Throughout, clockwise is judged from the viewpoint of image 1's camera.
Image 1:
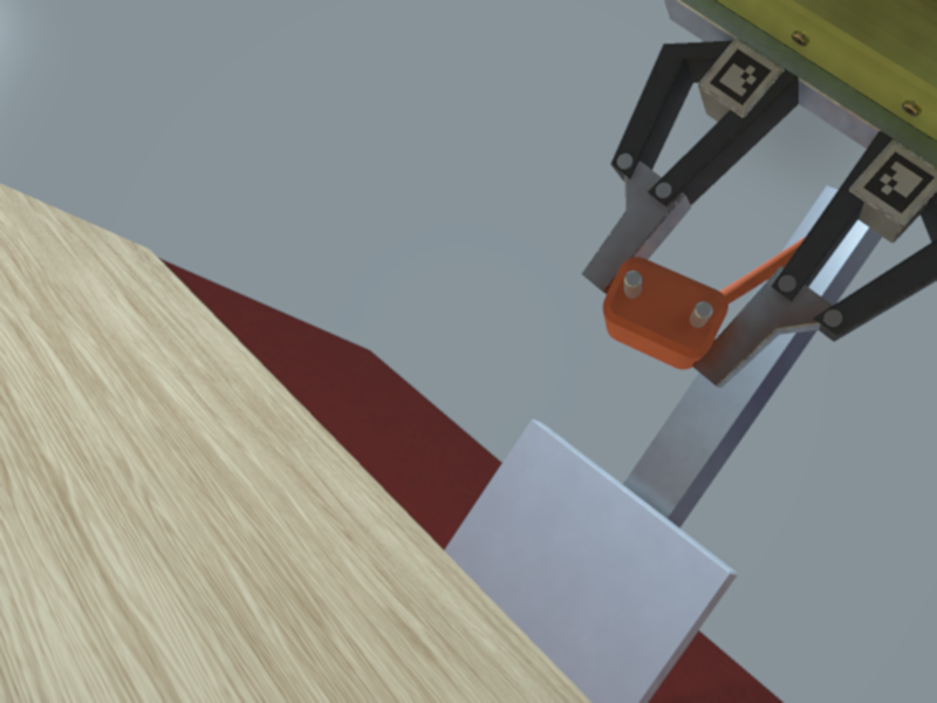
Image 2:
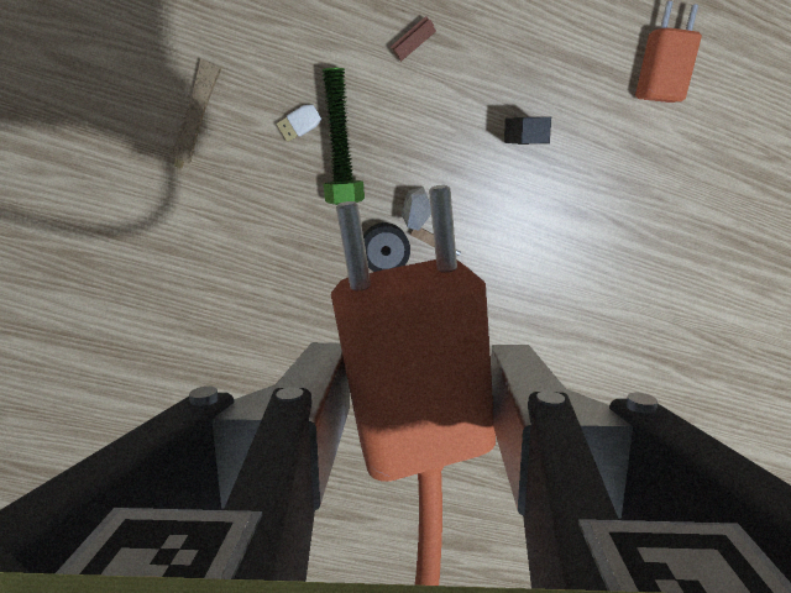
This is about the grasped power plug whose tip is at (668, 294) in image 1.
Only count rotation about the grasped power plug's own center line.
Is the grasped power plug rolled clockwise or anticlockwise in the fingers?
anticlockwise
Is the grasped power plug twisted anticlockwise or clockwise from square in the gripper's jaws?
anticlockwise
